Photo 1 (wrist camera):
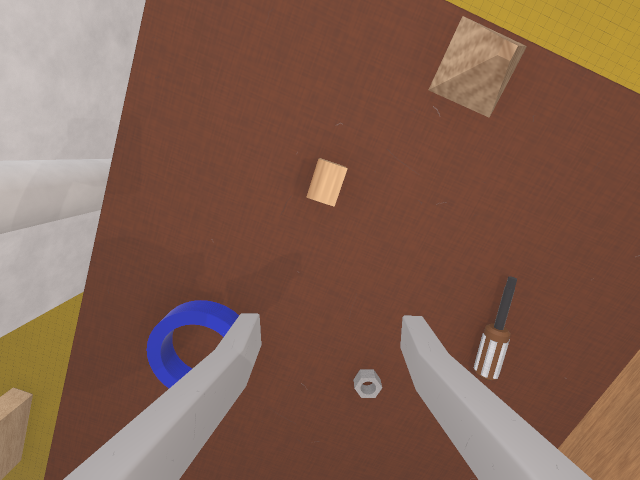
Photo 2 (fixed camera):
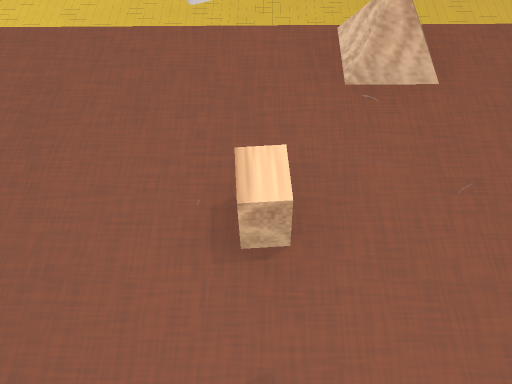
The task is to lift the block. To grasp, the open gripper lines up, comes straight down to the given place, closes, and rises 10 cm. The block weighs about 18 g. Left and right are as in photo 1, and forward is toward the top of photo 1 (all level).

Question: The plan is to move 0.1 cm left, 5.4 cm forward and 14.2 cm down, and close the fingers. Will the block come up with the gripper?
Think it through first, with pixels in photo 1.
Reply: Open fingertips: (293, 180) and (366, 180)
Their height above the table: 2.6 cm
Way in: clear.
The fingers overlap it by 1.2 cm from their tips.
Width at the pads: 2.9 cm
Once gripped, the pads press on it head-on.
Weight: about 18 g
Center of mass: (326, 181), 0.1 cm horizontally from the middle of where it's gripped
The pads can hold that.
Answer: Yes

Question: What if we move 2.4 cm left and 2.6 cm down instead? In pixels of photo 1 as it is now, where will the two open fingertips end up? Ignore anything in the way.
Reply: (227, 302) and (344, 303)

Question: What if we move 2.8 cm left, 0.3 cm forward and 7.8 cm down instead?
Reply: (244, 263) and (334, 263)
